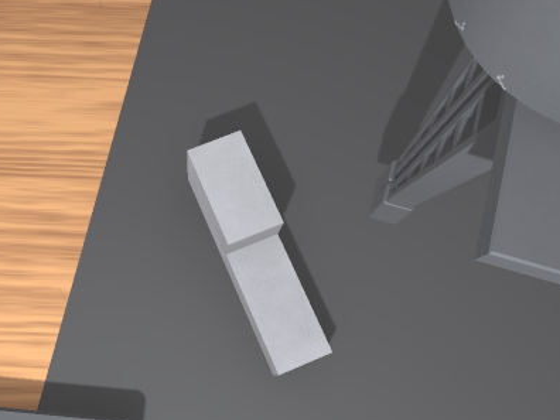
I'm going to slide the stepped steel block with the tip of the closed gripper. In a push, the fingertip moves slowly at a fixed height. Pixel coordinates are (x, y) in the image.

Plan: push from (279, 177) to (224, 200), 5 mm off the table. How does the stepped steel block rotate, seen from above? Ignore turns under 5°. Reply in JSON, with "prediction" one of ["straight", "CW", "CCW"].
{"prediction": "CCW"}
